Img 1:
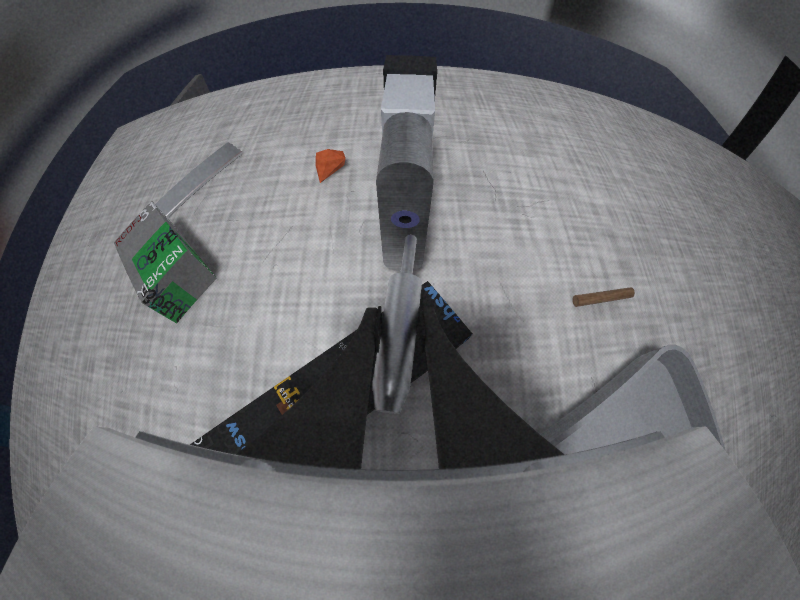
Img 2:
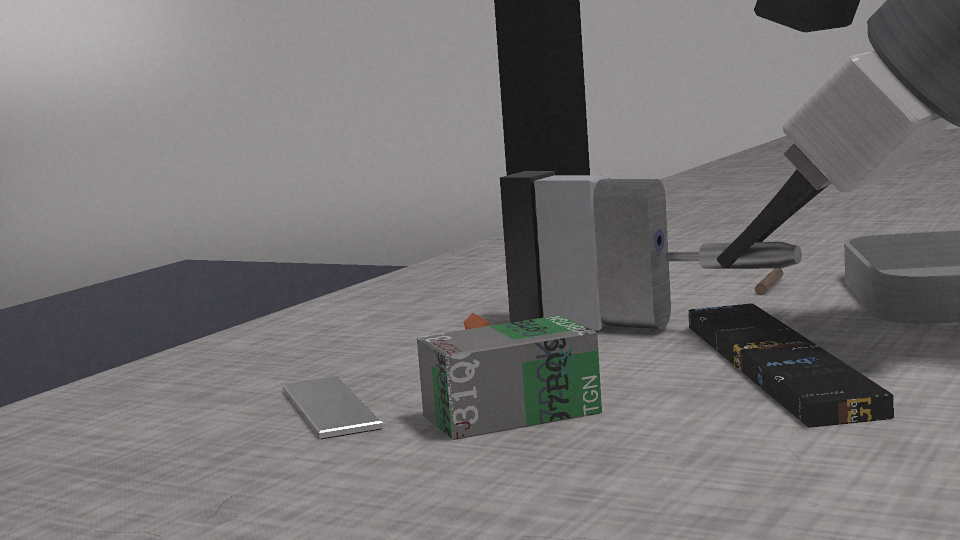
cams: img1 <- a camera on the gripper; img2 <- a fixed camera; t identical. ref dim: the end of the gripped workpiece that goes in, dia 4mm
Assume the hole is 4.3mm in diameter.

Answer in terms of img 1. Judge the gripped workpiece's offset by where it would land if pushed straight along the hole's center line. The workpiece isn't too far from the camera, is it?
Yes, it is.
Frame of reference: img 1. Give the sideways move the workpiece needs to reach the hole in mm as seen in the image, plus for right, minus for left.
-2.3 mm
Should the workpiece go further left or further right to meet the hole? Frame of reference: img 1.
left
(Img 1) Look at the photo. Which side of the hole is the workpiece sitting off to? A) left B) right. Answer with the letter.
B
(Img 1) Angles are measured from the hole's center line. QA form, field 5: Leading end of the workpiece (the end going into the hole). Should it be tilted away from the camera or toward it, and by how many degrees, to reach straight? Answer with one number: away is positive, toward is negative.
-3°
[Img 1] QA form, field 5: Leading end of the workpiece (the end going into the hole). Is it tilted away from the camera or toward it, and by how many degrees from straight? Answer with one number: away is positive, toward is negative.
3°
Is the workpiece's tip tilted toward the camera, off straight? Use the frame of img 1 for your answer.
No.
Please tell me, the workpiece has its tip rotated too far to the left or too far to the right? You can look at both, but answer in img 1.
Too far to the right.
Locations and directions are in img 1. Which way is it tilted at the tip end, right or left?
right
